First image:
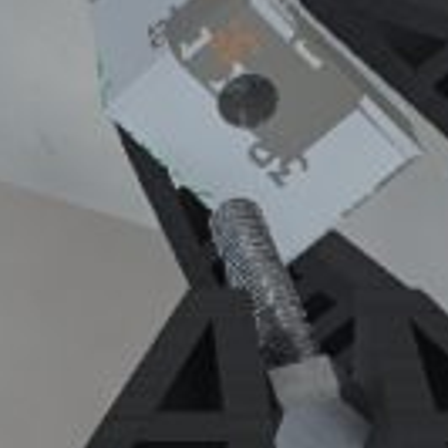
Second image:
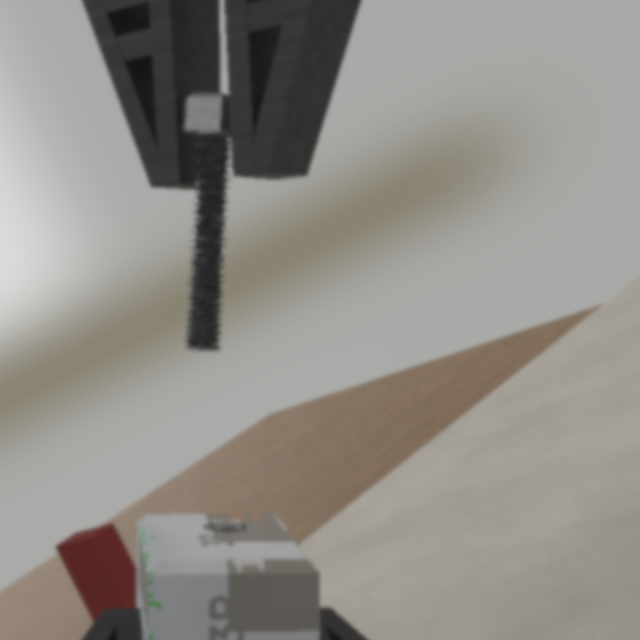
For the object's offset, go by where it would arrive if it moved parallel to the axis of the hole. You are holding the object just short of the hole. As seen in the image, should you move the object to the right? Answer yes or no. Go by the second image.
Yes
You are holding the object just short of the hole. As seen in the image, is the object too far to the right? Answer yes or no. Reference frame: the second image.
No
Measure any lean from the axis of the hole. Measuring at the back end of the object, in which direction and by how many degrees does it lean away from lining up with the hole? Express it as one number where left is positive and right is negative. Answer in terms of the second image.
-3°
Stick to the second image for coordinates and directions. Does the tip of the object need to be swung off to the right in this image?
Yes.
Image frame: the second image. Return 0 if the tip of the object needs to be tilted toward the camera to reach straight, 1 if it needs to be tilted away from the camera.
0
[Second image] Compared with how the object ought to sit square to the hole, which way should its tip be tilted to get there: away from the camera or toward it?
Toward it
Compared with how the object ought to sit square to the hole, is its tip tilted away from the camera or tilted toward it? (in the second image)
Away from the camera
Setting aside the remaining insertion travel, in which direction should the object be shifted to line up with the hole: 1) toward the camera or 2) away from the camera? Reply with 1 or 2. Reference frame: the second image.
1
